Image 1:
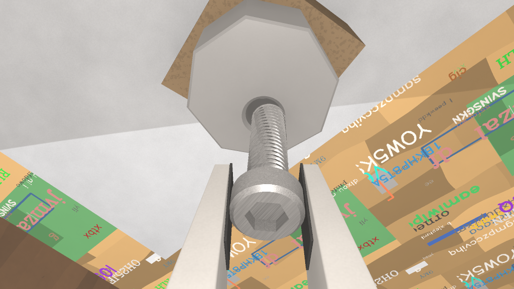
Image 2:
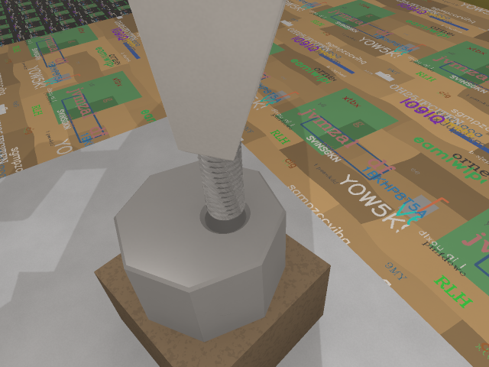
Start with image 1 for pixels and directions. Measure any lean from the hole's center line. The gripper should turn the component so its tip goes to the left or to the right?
So the tip goes to the left.

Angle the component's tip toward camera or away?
away

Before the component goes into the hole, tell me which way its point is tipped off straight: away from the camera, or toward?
Toward

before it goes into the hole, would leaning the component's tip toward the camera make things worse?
yes

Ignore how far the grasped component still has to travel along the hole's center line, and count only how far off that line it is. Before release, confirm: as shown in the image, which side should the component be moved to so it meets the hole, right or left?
Left

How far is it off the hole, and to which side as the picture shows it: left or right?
2 mm to the right
